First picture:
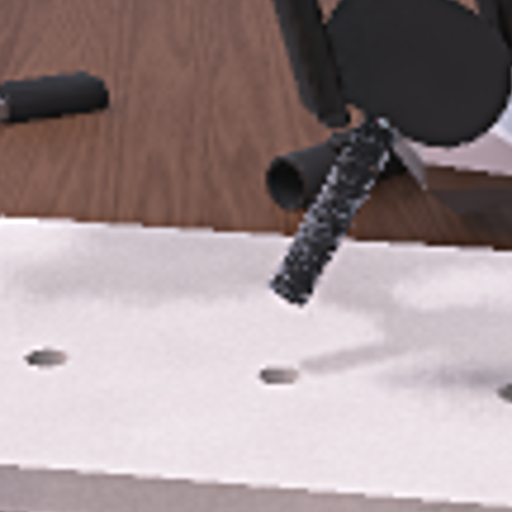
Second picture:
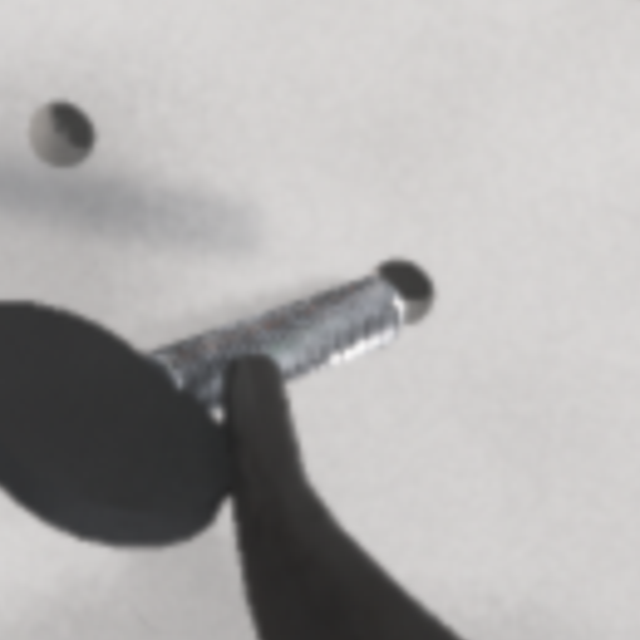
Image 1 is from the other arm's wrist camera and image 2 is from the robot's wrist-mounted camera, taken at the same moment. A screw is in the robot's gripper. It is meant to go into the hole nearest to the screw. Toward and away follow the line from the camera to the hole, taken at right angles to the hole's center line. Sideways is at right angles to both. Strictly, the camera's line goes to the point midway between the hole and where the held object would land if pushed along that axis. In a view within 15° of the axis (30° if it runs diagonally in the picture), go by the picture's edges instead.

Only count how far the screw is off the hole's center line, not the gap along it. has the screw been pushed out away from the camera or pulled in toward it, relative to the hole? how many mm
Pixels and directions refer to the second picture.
pulled in toward the camera, 2.2 mm

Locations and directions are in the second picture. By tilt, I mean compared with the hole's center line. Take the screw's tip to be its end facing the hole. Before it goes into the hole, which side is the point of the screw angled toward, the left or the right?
It's angled toward the right.

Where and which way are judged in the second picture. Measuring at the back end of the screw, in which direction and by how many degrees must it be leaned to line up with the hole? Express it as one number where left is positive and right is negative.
-26.0°

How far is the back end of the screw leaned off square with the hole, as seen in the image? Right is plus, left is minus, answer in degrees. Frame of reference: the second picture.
-26.0°
